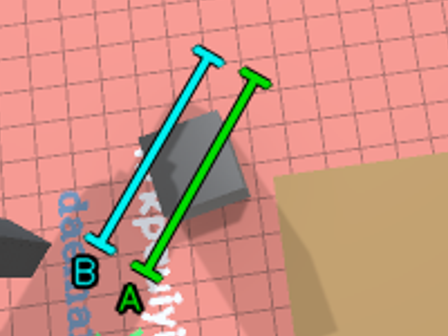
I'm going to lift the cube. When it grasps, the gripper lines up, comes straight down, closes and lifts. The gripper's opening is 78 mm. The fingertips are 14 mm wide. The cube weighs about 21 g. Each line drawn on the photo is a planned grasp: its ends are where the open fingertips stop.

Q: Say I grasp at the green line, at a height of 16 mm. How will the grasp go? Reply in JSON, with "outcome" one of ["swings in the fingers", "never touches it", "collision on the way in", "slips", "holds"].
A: {"outcome": "holds"}
